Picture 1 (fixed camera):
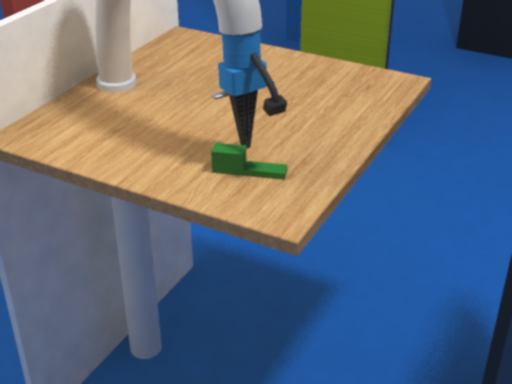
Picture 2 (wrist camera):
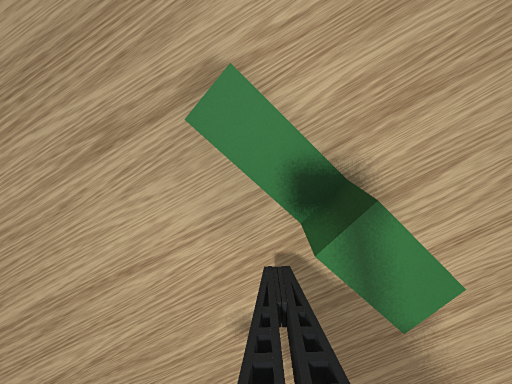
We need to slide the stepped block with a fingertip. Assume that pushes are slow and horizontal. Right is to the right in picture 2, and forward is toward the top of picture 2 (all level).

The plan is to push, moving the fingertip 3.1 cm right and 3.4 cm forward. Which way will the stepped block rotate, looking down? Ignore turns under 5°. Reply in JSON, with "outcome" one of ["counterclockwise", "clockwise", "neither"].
{"outcome": "clockwise"}
